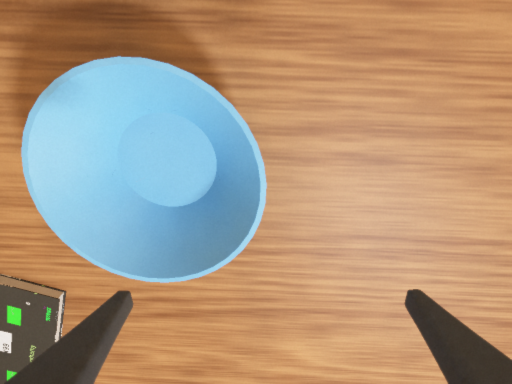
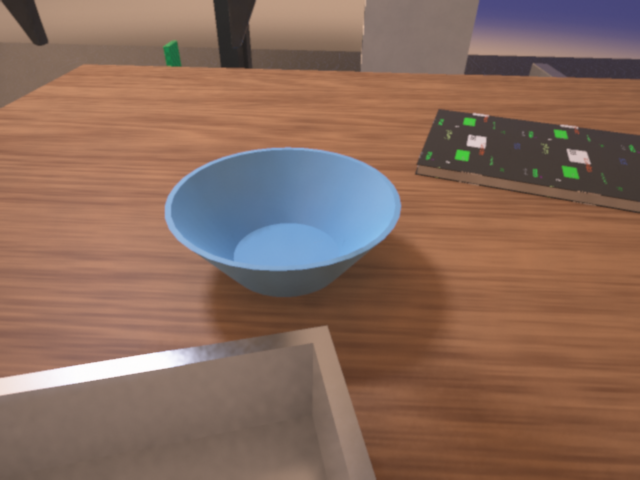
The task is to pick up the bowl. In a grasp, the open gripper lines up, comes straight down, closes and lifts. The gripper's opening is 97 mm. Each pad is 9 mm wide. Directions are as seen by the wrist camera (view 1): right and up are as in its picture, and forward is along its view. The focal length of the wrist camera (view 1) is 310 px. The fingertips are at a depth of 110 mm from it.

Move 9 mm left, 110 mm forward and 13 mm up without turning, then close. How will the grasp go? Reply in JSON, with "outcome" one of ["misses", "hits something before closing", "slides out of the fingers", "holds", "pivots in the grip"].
{"outcome": "pivots in the grip"}

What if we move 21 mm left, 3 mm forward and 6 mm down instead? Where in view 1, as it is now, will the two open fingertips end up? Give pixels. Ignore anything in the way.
(79, 311) and (343, 310)

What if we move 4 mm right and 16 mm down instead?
(142, 343) and (416, 344)
